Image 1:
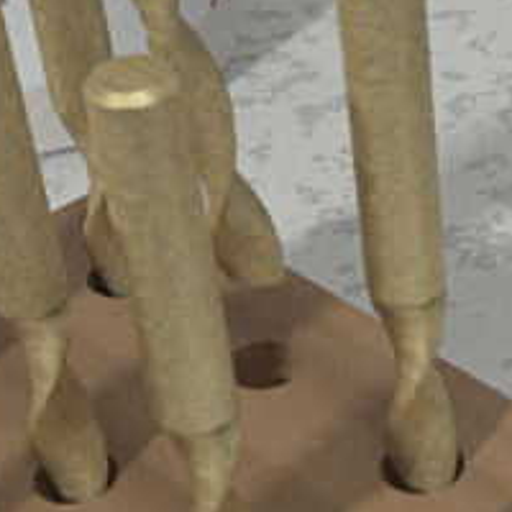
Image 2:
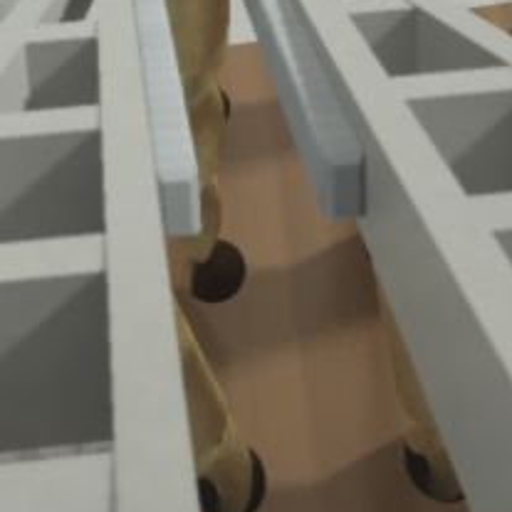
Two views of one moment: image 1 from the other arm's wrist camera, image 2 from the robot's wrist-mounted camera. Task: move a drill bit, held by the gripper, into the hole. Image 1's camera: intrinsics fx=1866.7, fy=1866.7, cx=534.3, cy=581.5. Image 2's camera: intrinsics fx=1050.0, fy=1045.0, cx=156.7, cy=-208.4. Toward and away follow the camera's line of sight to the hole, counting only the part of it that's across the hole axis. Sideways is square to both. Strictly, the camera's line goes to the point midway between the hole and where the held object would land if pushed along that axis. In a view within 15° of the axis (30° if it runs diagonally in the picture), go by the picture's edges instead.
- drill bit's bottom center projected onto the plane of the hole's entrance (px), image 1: (267, 359)
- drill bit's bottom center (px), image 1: (254, 273)
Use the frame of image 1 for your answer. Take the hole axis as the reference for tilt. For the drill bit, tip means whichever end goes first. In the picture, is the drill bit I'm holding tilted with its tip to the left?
No
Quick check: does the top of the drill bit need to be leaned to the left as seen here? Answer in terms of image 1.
No.
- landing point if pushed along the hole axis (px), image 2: (208, 274)
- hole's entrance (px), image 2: (214, 270)
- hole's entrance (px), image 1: (264, 364)
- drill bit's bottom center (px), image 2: (192, 236)
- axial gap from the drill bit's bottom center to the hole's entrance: 10 mm
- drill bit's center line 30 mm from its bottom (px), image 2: (192, 81)
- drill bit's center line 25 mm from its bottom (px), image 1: (172, 51)
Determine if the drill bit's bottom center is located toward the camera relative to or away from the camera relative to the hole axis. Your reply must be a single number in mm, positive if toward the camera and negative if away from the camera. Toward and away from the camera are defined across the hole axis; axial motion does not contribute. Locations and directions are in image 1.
-1
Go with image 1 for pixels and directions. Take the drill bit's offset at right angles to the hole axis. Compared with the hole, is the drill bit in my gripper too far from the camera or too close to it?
It's too far from the camera.
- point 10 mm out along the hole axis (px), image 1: (250, 277)
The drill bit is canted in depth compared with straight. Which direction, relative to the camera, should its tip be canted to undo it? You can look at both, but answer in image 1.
Toward the camera
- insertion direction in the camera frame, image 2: [0.22, 0.73, 0.65]
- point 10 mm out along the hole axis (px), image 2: (198, 232)
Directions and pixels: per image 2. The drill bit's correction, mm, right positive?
1 mm
